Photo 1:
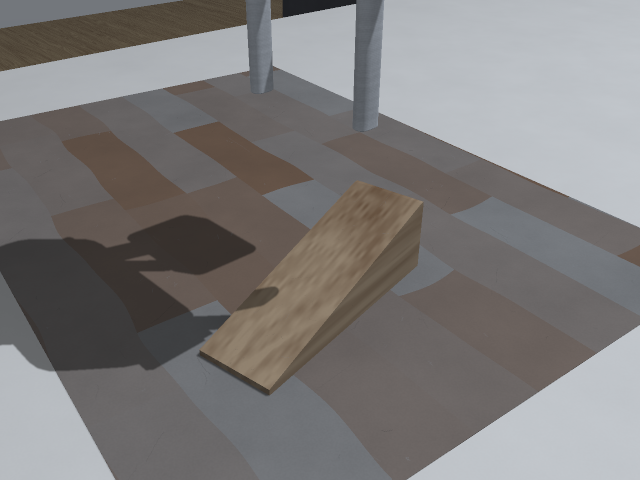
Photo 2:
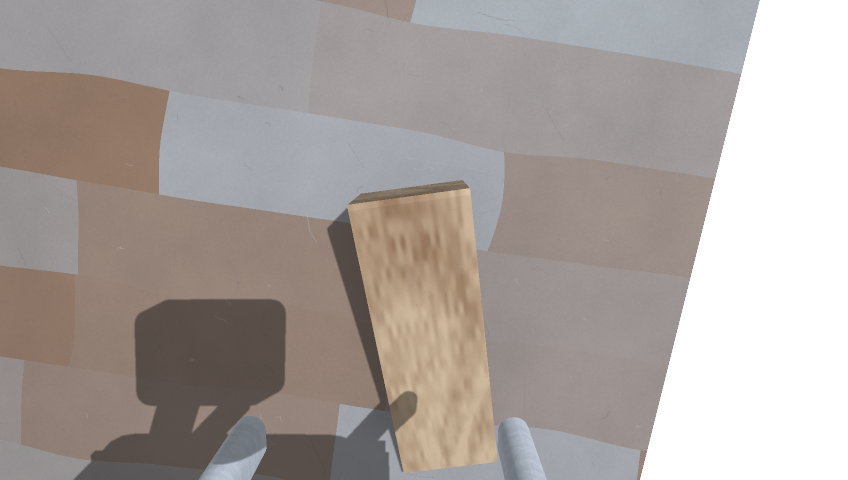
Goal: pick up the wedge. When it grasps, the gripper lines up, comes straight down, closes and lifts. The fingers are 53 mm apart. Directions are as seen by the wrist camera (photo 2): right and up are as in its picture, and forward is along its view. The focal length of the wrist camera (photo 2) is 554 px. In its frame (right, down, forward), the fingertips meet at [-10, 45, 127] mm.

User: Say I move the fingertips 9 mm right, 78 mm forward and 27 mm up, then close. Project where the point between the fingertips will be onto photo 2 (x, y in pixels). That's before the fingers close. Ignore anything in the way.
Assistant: [422, 288]

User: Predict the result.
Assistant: It's held firmly, and lifts cleanly.
